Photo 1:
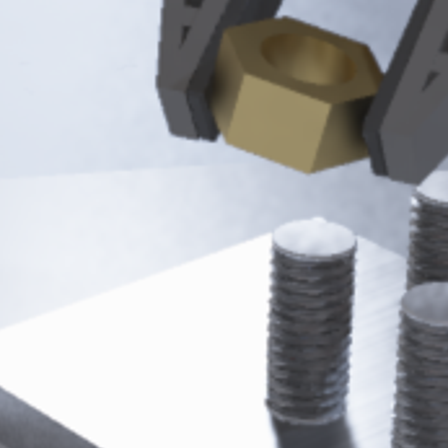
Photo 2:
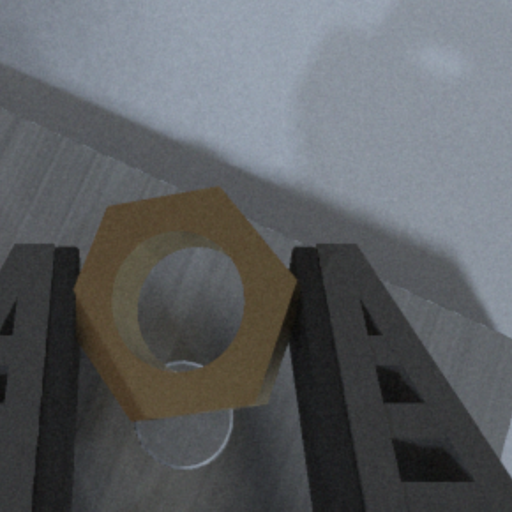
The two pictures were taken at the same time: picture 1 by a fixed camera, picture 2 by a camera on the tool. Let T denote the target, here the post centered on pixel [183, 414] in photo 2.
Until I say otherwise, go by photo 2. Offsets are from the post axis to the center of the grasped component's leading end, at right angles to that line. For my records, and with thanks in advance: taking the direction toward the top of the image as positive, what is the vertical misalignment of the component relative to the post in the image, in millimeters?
+10.1 mm
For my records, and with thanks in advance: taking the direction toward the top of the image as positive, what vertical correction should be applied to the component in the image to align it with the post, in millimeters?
-10.1 mm
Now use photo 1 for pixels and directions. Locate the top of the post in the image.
(314, 237)
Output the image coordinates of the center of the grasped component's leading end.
(287, 129)
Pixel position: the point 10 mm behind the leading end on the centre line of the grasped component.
(307, 60)
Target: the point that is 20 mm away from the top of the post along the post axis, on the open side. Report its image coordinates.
(322, 96)
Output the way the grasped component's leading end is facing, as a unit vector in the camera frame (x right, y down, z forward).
[-0.23, 0.82, 0.52]
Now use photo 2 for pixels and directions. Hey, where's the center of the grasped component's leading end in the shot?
(196, 309)
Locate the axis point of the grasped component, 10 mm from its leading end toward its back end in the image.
(177, 299)
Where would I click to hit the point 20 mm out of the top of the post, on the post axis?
(192, 419)
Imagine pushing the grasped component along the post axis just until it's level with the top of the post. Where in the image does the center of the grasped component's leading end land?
(187, 322)
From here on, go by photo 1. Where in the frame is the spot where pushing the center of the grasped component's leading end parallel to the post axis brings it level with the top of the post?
(280, 266)
